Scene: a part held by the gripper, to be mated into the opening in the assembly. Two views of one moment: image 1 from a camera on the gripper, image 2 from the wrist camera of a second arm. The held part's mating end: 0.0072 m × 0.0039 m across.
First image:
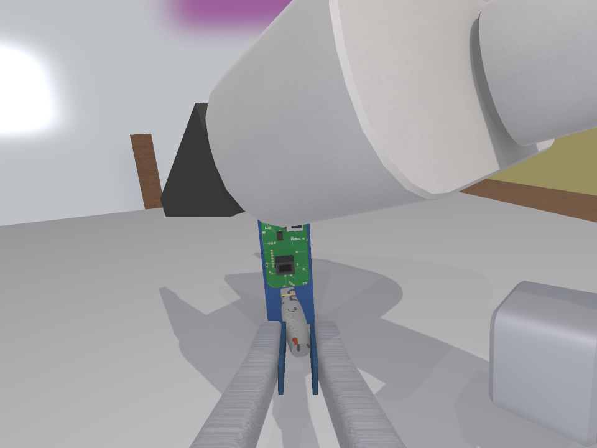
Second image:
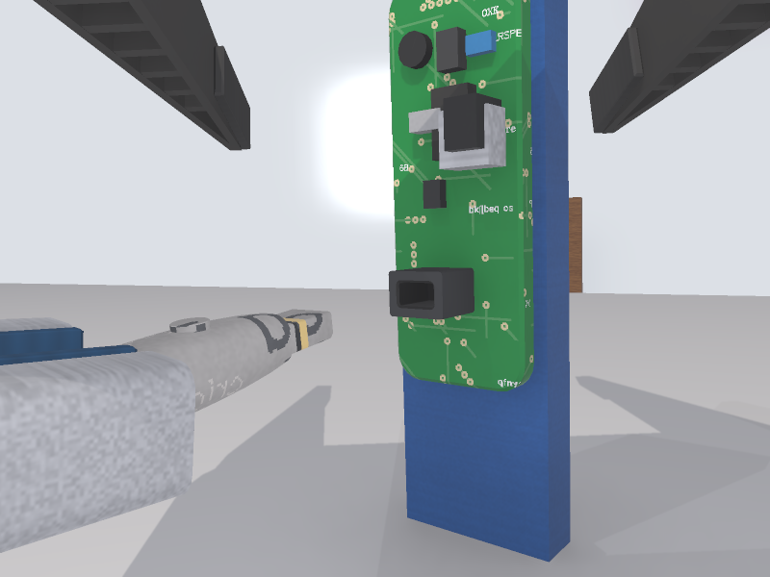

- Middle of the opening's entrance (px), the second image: [414, 294]
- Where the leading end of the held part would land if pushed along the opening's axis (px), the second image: [415, 303]
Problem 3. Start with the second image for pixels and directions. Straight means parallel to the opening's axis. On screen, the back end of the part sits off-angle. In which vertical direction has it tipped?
Down
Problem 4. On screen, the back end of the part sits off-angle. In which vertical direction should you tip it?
Up
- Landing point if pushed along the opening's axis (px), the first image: [285, 270]
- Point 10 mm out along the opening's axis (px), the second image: [378, 300]
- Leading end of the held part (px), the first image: [287, 290]
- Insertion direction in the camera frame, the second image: [0.62, -0.09, 0.78]
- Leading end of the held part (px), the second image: [315, 322]
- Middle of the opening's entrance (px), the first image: [285, 268]
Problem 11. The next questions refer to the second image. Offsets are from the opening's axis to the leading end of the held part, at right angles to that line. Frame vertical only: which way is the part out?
Toward the bottom
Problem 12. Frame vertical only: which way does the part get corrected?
Toward the top
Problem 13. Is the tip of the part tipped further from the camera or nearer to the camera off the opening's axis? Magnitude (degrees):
4° further
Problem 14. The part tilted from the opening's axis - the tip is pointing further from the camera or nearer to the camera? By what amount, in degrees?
4° further
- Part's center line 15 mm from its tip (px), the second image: [238, 349]
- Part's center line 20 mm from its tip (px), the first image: [292, 314]
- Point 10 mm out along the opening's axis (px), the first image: [285, 275]
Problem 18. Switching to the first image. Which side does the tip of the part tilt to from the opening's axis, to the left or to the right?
Left
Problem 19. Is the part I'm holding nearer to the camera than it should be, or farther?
It's farther than it should be.
